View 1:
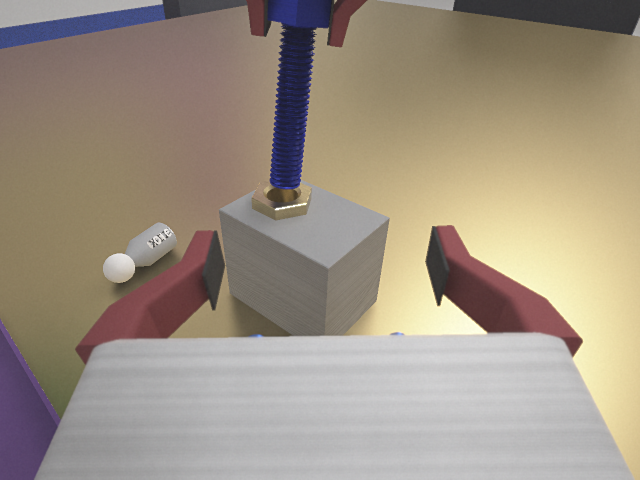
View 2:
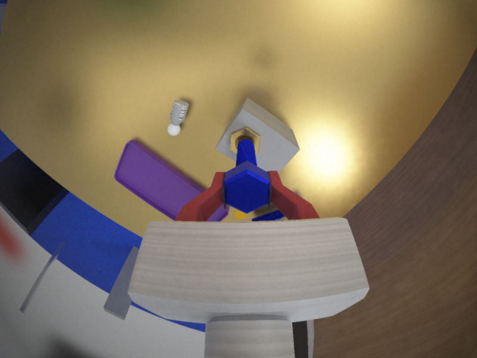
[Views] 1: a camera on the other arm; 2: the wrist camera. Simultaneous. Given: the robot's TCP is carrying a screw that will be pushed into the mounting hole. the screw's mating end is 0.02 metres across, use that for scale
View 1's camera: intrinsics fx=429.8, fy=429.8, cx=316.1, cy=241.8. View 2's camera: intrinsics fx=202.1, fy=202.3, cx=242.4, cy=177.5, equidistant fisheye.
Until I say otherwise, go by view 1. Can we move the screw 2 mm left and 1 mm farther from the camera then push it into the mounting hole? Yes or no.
No. Tilt the screw's back end 5.9 deg left and 6.6 deg closer to the camera, pivoting on its leading end. Then make that move, and guide it straight in.

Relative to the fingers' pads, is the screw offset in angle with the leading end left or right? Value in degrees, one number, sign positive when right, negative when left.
0.0
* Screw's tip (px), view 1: [284, 183]
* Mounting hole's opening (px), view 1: [282, 192]
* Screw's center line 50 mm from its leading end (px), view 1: [292, 102]
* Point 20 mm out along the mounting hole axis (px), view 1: [281, 164]
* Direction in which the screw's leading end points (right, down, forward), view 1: [-0.12, 0.85, 0.50]
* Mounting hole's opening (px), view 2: [244, 143]
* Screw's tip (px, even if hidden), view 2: [245, 147]
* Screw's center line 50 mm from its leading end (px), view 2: [246, 162]
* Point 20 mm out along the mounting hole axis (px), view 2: [243, 151]
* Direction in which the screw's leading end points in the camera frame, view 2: [0.01, -0.44, 0.90]
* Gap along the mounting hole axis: 7 mm
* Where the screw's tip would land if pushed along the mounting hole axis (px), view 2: [246, 144]
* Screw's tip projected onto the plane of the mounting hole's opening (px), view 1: [285, 193]
